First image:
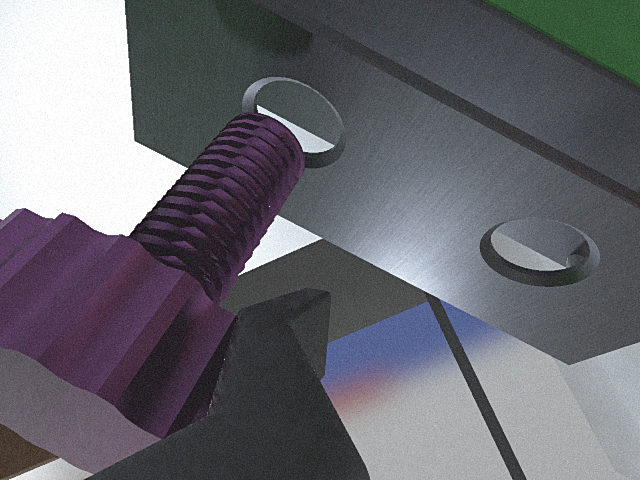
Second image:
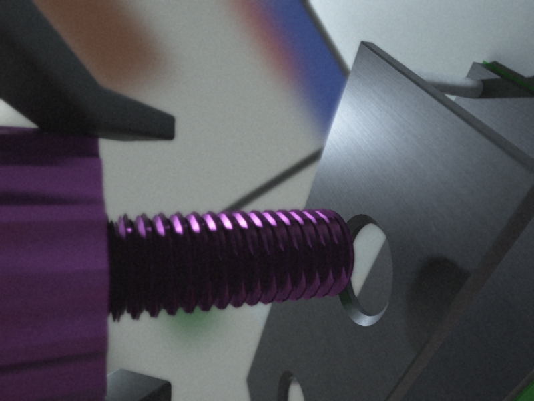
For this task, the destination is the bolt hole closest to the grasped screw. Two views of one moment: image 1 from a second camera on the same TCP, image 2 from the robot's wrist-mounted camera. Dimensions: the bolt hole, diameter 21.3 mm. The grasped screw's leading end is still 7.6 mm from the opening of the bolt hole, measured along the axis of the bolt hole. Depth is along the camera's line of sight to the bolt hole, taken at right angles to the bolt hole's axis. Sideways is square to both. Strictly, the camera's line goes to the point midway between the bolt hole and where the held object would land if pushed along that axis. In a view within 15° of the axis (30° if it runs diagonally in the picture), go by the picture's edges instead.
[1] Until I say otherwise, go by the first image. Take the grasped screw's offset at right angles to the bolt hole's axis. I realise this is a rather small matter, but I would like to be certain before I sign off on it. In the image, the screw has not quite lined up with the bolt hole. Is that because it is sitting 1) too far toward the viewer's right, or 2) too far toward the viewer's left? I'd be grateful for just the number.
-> 2
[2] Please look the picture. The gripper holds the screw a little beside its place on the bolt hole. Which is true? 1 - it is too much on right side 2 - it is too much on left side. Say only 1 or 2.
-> 2
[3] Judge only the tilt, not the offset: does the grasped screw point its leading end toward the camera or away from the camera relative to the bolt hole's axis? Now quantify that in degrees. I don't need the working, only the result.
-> Away, 8 deg
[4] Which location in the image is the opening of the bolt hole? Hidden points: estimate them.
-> (292, 126)
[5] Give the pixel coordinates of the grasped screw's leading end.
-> (265, 150)
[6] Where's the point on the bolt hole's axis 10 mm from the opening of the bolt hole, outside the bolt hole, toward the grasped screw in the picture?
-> (274, 156)
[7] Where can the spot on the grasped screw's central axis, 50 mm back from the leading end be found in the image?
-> (128, 332)
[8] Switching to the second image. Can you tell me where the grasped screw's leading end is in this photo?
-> (330, 251)
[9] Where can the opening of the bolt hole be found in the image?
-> (360, 268)
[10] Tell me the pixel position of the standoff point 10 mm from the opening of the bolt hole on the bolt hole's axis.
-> (320, 268)
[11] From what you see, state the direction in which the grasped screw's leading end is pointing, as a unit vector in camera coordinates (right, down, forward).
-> [0.90, -0.01, 0.43]
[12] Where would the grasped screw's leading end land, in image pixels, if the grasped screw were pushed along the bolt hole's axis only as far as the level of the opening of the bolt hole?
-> (359, 252)
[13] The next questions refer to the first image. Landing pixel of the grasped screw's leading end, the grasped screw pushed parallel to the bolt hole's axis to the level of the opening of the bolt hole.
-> (279, 128)
